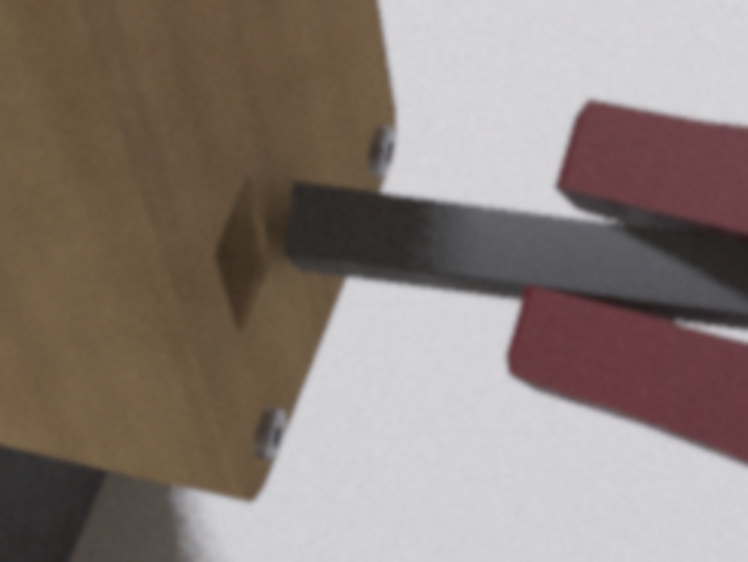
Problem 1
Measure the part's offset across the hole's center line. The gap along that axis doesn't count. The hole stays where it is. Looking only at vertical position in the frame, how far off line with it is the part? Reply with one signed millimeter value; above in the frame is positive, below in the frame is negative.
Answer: +3 mm

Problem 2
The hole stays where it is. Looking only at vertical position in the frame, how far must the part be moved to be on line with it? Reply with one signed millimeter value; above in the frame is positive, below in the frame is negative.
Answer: -3 mm

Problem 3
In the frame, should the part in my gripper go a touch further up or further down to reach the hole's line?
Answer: down

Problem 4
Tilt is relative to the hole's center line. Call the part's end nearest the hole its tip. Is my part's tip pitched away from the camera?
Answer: No.

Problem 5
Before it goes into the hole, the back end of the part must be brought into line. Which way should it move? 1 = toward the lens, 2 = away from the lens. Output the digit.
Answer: 1

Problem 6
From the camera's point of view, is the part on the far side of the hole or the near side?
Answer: The far side

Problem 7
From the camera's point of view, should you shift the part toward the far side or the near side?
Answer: The near side

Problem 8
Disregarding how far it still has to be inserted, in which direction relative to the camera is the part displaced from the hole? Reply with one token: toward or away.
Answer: away

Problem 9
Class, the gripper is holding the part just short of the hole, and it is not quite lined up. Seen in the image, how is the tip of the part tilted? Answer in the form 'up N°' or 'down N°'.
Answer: down 5°

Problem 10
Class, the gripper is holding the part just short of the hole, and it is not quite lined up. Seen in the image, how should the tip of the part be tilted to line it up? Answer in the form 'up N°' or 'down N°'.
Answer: up 5°

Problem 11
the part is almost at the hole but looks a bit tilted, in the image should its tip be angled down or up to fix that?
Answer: its tip should be angled up.
